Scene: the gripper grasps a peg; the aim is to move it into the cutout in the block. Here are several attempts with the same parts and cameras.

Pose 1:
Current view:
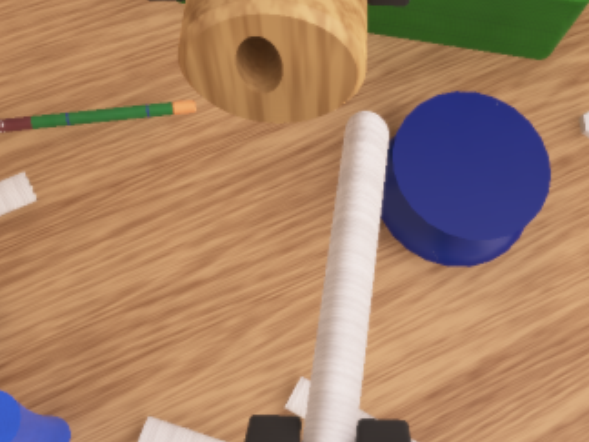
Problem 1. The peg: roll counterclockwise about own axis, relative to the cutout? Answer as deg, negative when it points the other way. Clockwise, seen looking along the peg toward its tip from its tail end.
3
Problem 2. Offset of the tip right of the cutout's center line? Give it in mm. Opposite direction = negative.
23.7
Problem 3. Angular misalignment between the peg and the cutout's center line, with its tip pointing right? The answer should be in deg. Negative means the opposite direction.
5
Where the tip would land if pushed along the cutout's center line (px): (367, 93)
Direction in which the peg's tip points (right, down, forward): [0.14, -0.91, 0.40]

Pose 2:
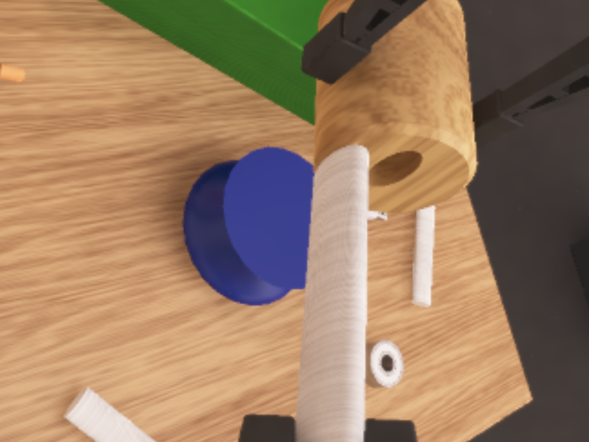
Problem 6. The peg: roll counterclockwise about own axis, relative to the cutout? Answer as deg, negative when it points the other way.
2
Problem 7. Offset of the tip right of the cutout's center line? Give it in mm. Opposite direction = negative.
-12.5
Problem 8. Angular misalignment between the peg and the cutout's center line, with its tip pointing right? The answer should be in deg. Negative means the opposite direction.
1
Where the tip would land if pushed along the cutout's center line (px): (340, 148)
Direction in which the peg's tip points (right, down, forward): [0.06, -0.80, 0.60]

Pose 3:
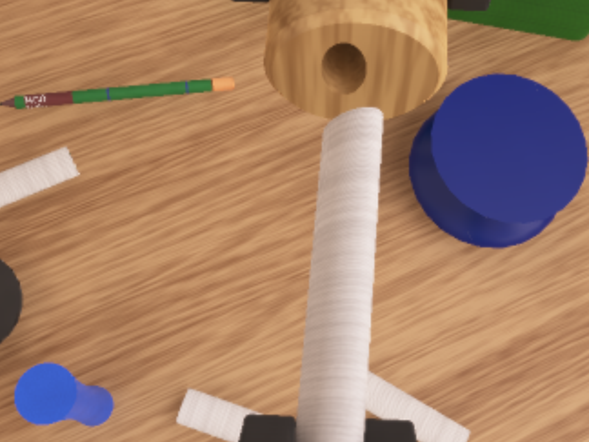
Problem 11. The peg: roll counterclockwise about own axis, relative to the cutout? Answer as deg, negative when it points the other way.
-31
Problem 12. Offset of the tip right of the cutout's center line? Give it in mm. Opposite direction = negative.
2.4
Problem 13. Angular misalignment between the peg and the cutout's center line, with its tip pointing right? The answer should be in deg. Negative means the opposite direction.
1
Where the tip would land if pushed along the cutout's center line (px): (354, 70)
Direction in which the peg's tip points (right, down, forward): [0.09, -0.93, 0.35]

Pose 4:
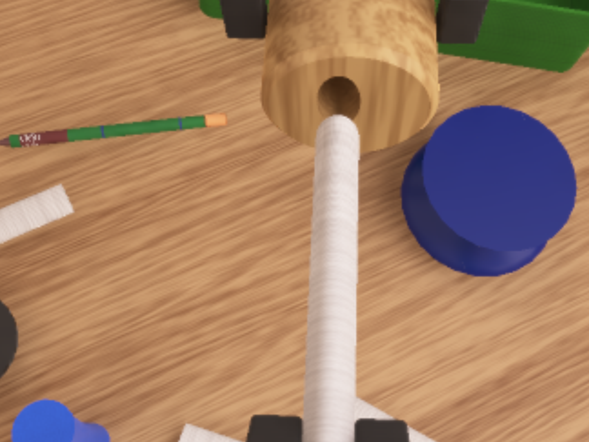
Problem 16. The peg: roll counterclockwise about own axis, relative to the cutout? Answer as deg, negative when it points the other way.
0
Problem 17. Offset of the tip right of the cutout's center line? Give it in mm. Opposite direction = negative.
0.0
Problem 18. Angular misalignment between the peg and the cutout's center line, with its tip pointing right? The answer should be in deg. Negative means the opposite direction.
0
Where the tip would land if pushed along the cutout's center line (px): (338, 102)
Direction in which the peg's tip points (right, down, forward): [0.04, -0.89, 0.45]
